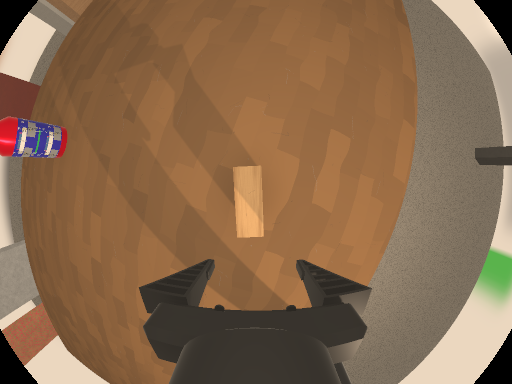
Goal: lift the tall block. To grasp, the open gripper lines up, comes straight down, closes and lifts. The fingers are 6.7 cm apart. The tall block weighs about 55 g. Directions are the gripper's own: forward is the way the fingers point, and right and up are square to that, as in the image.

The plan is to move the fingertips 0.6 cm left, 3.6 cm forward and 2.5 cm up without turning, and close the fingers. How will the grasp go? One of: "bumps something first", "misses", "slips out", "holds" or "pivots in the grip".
holds
